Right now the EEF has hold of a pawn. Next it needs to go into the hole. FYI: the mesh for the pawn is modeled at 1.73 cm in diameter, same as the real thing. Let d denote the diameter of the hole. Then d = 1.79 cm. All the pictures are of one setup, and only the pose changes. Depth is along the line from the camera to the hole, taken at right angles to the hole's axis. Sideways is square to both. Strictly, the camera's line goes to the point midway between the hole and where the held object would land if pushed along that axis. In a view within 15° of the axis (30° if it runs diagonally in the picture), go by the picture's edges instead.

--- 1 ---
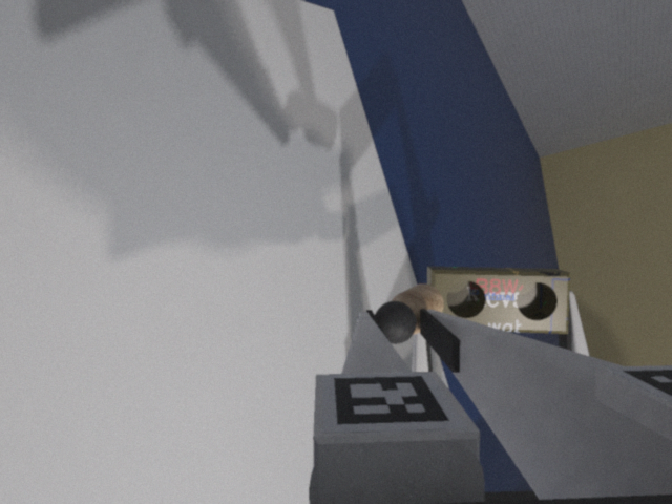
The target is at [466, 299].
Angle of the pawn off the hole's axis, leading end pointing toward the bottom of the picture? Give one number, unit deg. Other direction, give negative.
0
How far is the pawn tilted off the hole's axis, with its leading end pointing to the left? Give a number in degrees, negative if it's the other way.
-22
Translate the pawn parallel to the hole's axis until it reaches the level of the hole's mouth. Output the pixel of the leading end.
[422, 298]
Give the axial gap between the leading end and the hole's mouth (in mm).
8.4

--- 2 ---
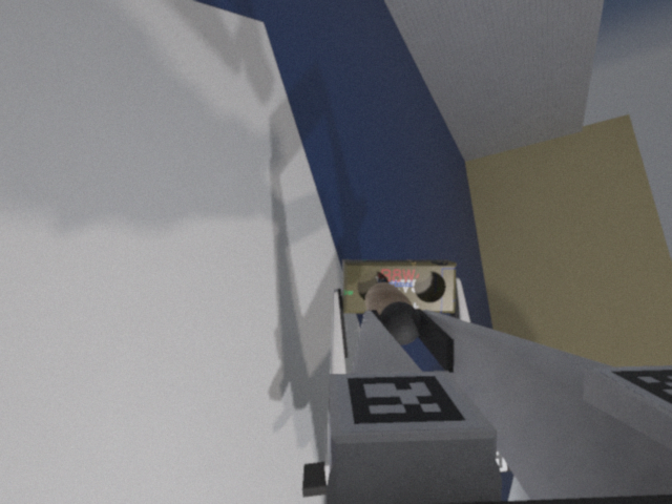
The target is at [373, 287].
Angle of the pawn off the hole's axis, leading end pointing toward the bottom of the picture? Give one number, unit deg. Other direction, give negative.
0
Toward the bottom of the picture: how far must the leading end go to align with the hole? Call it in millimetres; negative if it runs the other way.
0.0
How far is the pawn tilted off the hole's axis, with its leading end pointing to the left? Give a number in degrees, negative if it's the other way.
0
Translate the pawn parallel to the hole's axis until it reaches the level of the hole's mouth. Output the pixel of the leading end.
[373, 287]
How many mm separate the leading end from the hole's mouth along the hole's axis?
Hard to tell from nearly end-on: roughly 28 to 51 mm. A side view would settle it.

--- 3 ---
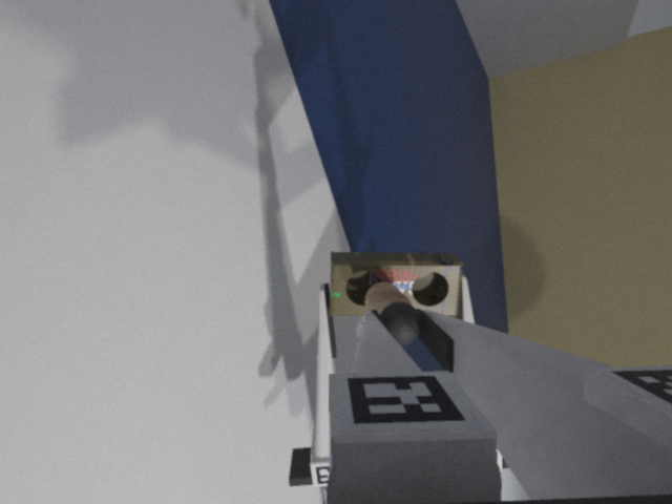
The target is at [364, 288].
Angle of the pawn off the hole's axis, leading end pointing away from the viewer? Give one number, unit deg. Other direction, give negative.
11
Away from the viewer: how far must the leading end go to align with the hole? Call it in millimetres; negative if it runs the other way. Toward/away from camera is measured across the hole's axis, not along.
-4.6
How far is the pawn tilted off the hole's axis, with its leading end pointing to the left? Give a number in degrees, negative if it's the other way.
5
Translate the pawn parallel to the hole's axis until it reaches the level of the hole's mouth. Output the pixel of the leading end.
[381, 293]
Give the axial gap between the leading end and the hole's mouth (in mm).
8.3

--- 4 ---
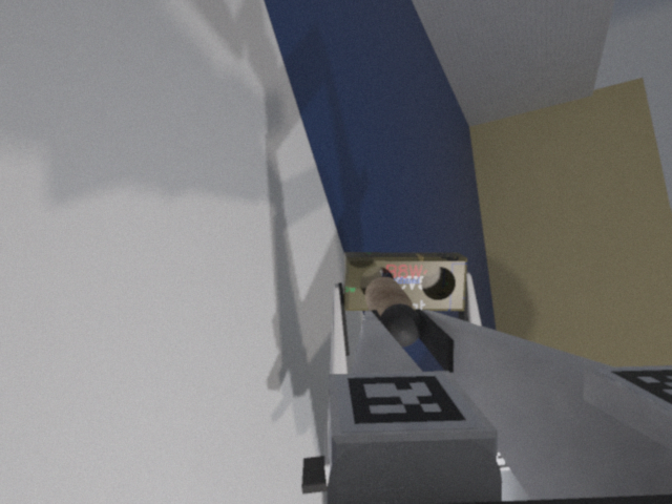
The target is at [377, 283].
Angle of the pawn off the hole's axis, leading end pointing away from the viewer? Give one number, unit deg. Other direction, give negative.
0
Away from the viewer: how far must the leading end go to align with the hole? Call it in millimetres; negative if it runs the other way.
0.1
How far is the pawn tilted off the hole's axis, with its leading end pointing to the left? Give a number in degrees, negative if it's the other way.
0
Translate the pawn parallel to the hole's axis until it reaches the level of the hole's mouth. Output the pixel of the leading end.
[377, 283]
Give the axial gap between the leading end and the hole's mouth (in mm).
21.0

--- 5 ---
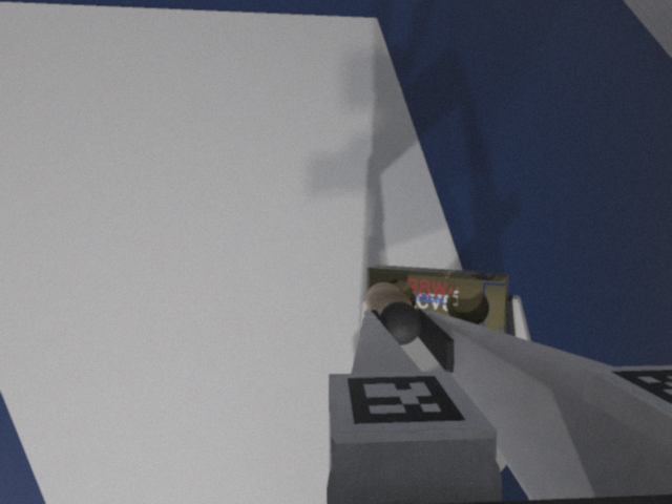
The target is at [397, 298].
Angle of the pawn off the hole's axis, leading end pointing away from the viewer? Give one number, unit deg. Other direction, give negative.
26
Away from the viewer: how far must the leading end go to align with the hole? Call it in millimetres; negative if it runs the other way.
-4.2
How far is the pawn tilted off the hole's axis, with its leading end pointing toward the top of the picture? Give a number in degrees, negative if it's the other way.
15
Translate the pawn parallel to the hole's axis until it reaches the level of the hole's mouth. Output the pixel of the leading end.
[387, 298]
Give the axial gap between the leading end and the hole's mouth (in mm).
5.6

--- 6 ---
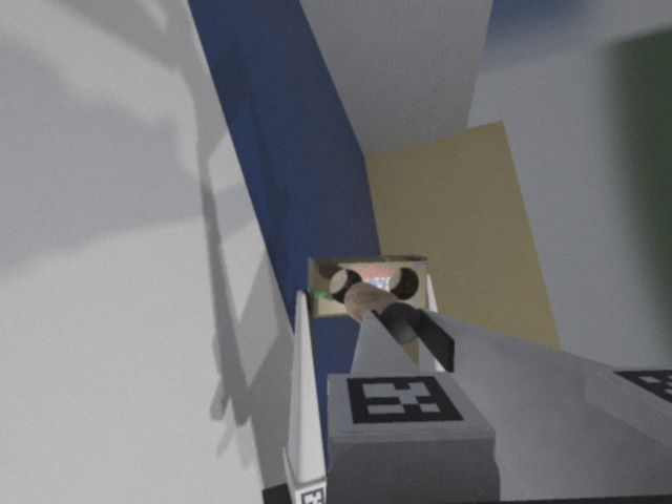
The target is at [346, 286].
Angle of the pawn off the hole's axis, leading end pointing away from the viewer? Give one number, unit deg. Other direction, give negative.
0
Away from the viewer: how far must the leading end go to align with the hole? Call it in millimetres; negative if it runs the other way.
-2.0
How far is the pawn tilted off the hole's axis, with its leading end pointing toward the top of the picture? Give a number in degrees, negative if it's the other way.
0
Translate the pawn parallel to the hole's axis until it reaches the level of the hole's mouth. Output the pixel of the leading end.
[348, 292]
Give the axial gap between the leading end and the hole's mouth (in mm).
19.5

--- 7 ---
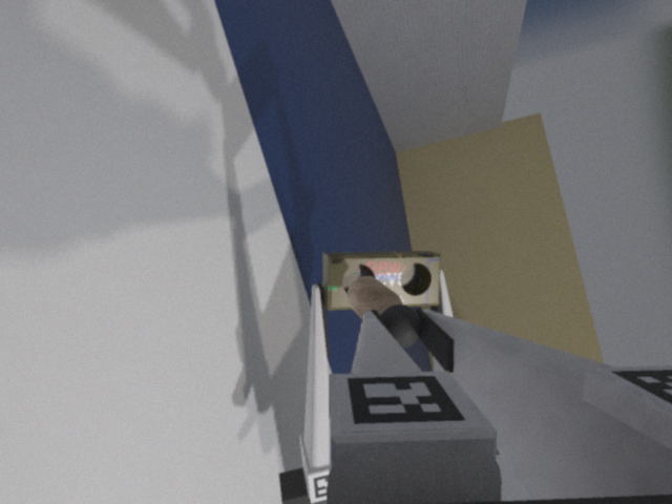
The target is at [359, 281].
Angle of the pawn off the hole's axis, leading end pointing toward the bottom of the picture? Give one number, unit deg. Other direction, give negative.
-5
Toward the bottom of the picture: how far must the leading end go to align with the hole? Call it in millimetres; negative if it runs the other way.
-1.2
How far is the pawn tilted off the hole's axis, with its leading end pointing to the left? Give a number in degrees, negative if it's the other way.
2
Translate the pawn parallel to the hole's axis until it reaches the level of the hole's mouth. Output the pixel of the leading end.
[351, 283]
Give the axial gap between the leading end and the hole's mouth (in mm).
24.7

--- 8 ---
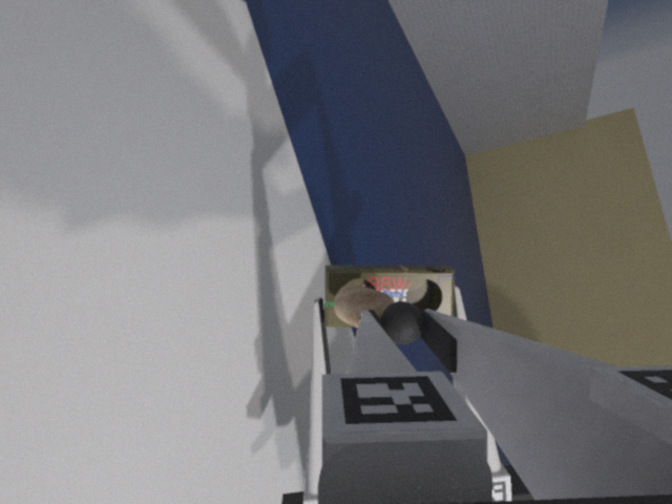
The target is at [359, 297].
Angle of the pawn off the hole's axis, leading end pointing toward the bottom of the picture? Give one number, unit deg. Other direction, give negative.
1
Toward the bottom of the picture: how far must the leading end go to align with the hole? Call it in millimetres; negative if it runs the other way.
-0.2
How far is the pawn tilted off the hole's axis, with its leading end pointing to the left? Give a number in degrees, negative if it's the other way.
25
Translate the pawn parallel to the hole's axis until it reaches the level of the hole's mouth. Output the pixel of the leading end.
[349, 297]
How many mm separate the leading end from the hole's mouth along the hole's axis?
Hard to tell from nearly end-on: roughly 3 to 23 mm. A side view would settle it.
